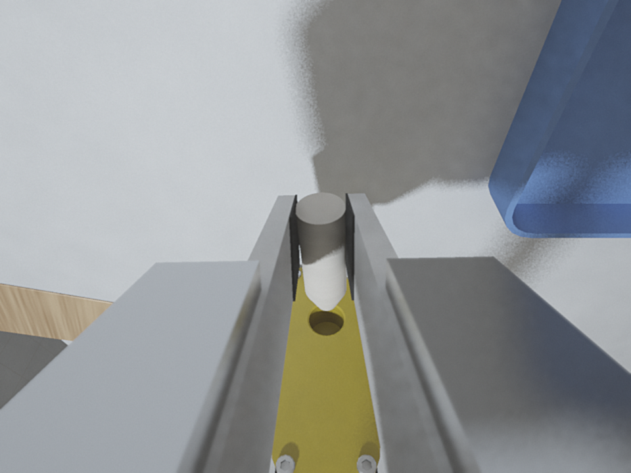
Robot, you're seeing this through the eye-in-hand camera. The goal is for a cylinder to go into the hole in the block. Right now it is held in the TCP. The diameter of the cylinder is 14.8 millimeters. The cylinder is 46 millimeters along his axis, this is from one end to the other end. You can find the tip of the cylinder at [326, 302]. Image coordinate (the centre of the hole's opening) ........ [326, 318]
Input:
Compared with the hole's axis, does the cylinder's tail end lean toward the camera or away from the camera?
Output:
away
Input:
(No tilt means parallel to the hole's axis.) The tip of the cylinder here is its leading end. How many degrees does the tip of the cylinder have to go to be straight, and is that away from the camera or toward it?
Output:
3°, away from the camera
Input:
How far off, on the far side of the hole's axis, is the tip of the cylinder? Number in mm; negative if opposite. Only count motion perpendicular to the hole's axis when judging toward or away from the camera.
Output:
-10.8
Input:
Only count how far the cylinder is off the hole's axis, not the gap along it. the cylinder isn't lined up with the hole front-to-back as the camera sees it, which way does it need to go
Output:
back, away from the camera
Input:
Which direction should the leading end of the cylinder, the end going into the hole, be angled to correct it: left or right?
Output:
left
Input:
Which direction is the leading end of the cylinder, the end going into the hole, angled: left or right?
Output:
right
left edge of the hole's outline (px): [308, 318]
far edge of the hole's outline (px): [326, 303]
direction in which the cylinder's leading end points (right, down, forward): [0.07, 0.73, 0.68]
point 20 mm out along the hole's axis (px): [326, 292]
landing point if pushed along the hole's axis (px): [327, 340]
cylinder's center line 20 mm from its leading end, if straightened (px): [326, 269]
